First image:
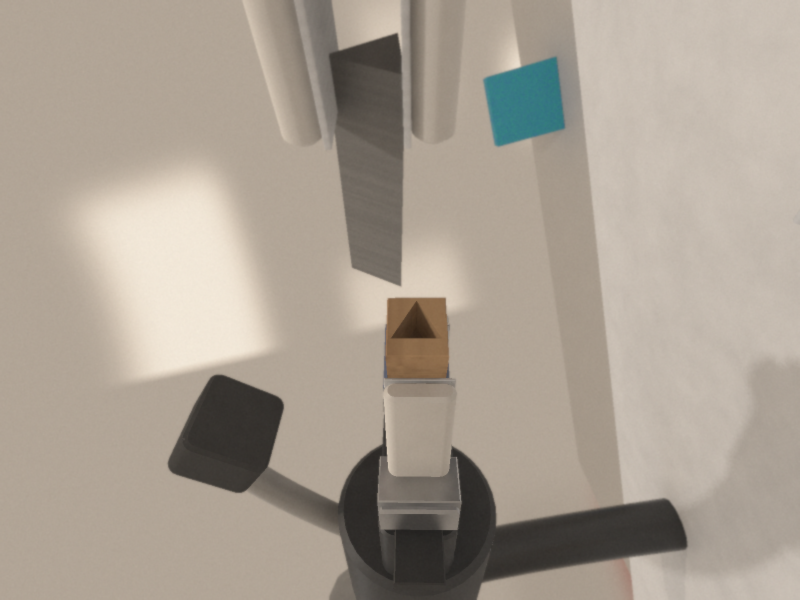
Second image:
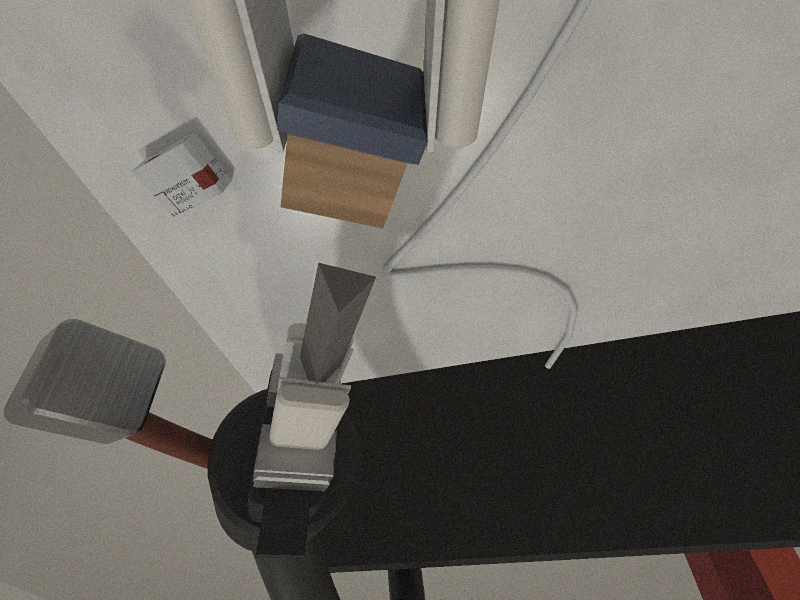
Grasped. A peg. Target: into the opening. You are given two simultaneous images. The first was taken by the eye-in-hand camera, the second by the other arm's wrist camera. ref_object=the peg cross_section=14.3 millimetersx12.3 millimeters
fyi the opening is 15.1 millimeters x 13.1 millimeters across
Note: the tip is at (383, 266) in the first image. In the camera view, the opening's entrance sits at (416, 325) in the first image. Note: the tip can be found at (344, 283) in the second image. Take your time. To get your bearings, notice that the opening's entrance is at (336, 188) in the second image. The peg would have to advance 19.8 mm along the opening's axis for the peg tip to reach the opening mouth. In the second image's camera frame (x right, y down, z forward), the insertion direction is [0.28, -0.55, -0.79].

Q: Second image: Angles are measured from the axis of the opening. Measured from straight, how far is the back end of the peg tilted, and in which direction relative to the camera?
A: 1.7°, away from the camera

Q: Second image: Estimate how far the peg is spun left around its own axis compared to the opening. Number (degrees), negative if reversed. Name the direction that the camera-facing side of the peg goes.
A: -24.8

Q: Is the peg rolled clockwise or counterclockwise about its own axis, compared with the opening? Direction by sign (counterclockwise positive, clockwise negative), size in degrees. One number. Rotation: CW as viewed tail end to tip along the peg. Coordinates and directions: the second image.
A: -24.8

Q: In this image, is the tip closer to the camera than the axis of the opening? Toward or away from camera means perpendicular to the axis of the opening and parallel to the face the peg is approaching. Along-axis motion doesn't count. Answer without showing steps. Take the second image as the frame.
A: Yes

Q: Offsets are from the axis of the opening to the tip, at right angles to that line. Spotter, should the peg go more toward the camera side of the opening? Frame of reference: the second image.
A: No
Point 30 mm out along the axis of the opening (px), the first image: (418, 258)
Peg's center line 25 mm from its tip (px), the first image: (380, 191)
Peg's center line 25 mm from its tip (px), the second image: (330, 332)
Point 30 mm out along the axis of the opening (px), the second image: (317, 274)
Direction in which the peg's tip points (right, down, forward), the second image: [0.27, -0.52, -0.81]
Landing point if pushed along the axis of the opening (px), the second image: (363, 225)
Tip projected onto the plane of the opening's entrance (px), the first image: (386, 307)

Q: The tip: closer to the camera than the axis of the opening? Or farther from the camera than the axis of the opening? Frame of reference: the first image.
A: Farther
